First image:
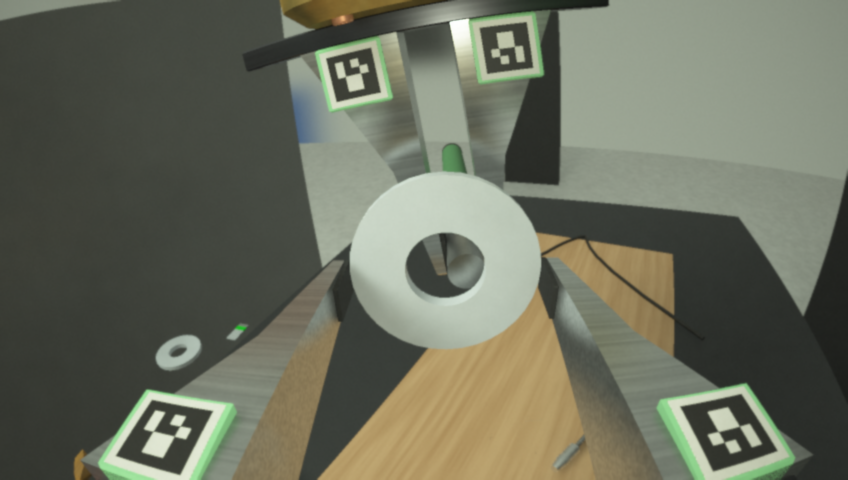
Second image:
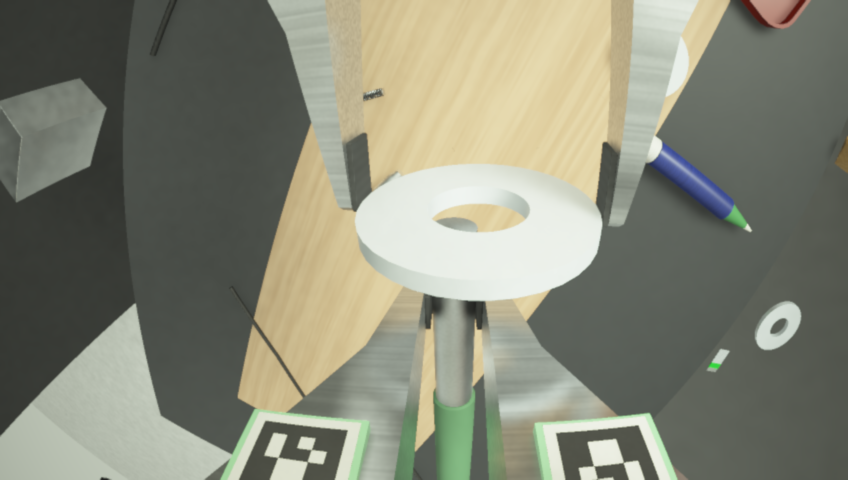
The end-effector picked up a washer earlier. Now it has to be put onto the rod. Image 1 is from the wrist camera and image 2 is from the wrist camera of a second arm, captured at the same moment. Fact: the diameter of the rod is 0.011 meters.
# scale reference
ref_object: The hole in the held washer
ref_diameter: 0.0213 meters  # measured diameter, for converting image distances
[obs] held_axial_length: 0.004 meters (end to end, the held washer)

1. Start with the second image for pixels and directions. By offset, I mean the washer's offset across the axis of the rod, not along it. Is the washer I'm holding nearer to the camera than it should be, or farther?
It's nearer than it should be.
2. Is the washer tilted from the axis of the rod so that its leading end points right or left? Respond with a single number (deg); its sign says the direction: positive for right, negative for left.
1
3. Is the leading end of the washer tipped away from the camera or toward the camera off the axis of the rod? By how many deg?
2° away
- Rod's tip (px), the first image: (466, 271)
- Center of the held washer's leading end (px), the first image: (445, 263)
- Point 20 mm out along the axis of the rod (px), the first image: (471, 310)
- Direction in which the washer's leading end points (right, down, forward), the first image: [0.03, -0.36, 0.93]
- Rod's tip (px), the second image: (453, 227)
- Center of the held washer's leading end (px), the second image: (478, 225)
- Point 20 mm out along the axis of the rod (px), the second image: (451, 140)
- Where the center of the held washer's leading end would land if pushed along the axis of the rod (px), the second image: (478, 238)
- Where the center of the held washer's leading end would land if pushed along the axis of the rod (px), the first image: (445, 258)
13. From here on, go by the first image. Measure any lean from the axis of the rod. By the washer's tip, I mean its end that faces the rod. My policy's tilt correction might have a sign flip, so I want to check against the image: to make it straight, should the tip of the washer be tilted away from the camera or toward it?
The tip should be tilted toward the camera.
